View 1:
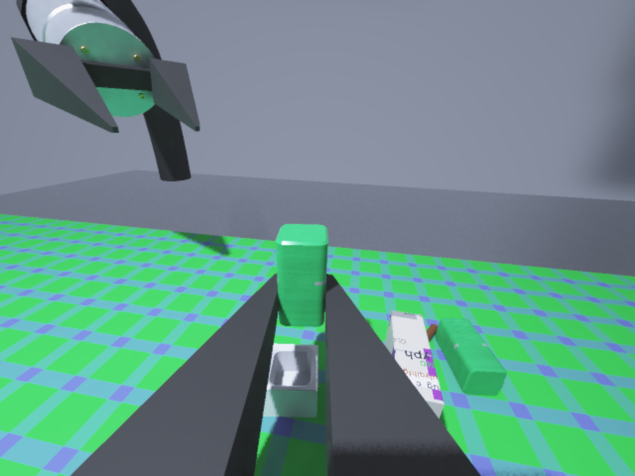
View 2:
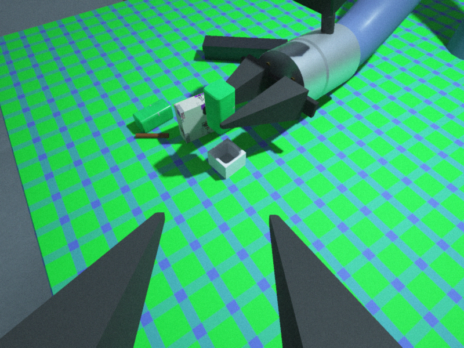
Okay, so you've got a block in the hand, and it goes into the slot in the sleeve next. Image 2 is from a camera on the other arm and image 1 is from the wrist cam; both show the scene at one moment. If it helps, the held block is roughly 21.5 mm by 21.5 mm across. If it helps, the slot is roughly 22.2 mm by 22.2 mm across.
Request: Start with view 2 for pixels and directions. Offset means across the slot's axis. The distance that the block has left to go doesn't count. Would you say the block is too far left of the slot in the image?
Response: Yes
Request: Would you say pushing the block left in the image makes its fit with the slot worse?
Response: Yes
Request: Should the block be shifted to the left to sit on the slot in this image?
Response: No
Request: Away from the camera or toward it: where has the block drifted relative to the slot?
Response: Away from it
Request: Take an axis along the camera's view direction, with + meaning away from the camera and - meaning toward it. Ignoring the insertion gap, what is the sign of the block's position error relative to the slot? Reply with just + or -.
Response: +
